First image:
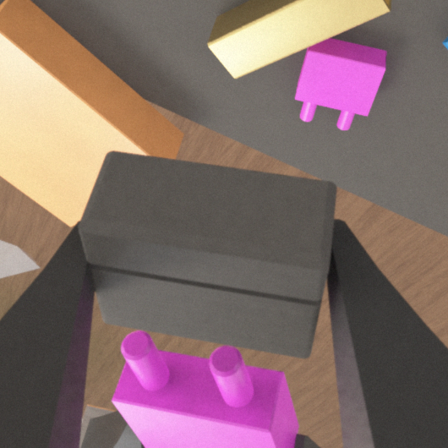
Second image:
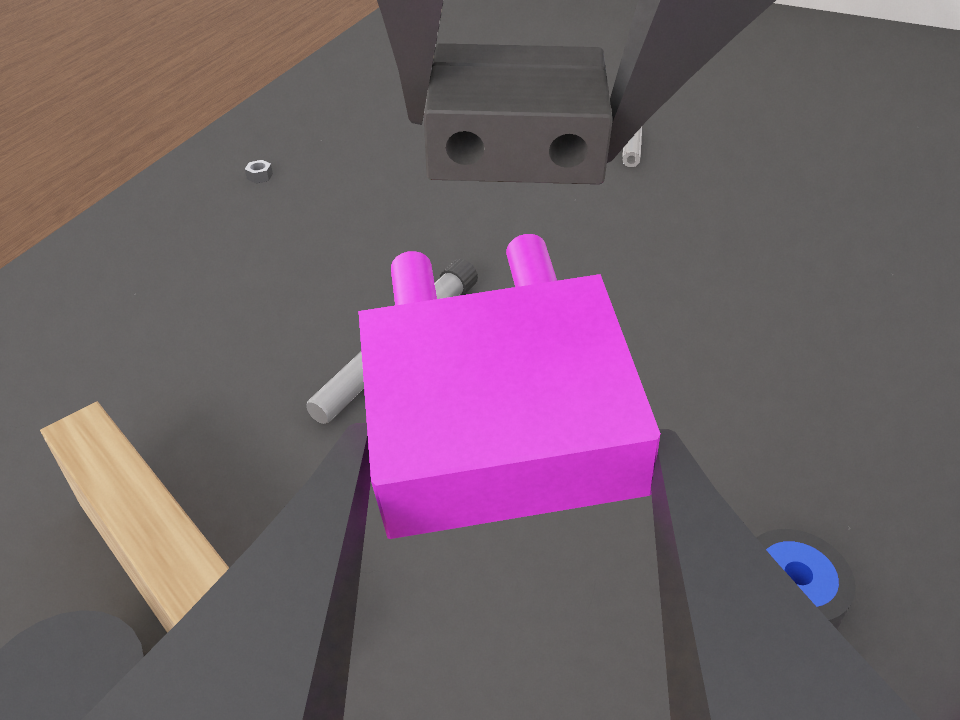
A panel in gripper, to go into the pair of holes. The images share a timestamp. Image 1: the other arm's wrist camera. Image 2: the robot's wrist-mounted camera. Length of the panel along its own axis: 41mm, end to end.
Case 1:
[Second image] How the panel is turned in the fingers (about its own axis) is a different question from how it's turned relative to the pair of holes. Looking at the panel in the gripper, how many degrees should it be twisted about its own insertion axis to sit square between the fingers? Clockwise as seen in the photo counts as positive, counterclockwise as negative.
3°
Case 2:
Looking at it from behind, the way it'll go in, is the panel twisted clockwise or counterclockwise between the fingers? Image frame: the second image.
counterclockwise
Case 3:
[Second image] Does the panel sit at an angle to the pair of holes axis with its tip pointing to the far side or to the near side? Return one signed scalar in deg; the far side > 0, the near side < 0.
0
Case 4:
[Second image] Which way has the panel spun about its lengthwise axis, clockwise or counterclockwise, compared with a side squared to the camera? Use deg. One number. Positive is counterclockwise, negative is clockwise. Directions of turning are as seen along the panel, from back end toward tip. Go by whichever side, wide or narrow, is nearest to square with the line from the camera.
-5
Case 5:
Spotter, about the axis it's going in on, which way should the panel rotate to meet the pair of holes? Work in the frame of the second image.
Clockwise
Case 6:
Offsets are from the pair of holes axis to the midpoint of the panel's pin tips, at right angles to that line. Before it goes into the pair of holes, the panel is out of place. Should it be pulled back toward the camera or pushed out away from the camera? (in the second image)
Pulled back
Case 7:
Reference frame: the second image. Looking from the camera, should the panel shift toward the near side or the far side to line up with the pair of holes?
Near side
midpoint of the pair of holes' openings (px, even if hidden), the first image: (212, 301)
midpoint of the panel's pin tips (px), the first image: (179, 351)
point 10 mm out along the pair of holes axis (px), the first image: (213, 333)
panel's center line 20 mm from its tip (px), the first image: (203, 399)
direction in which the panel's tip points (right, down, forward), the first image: [-0.20, -0.67, -0.72]
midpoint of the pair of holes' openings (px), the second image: (516, 149)
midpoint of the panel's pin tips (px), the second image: (468, 255)
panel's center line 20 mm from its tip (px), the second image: (490, 356)
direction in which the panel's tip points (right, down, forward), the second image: [-0.15, -0.72, 0.68]
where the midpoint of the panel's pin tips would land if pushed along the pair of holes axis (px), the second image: (475, 162)
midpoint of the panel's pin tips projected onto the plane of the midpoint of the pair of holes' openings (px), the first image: (171, 278)
